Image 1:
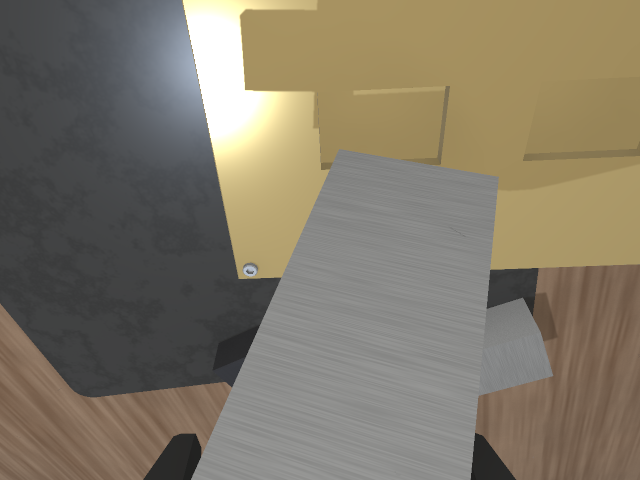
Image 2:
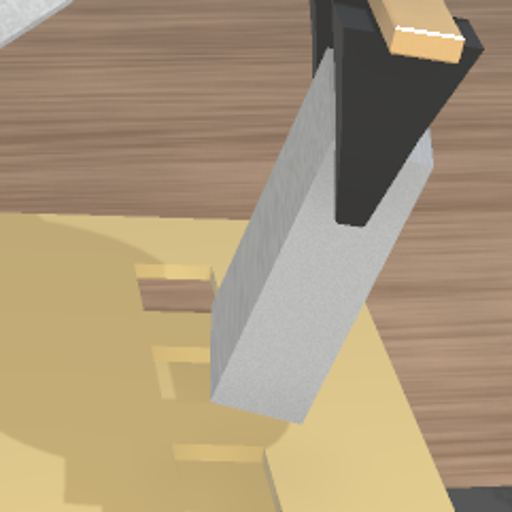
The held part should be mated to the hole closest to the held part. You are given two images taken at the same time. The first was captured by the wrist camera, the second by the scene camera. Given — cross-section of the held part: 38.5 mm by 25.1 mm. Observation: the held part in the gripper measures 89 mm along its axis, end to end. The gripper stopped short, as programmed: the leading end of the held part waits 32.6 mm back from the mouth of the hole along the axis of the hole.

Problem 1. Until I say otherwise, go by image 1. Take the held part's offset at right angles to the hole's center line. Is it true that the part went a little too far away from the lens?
Yes

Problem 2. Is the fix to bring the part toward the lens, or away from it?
Toward the lens, 6 mm.

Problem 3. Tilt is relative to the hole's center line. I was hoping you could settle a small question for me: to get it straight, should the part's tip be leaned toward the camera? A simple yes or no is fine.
No

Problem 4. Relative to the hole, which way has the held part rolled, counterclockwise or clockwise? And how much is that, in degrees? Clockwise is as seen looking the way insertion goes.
3 degrees clockwise

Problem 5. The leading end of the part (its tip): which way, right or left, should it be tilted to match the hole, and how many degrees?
Left, 21°

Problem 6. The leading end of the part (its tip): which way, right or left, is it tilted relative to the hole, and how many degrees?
Right, 21°
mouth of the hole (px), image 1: (381, 130)
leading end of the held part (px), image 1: (409, 199)
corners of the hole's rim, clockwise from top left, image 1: (317, 92), (450, 85), (440, 164), (321, 169)
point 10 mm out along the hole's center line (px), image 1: (385, 144)
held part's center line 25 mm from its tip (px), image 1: (390, 273)
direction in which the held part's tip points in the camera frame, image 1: [0.30, -0.73, 0.61]
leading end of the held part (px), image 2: (255, 364)
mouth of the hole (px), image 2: (225, 477)
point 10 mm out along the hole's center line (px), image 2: (229, 445)
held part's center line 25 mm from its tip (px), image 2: (287, 296)
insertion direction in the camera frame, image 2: [-0.03, 0.91, 0.42]
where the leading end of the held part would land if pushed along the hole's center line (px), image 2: (244, 471)
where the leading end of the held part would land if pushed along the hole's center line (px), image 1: (393, 146)
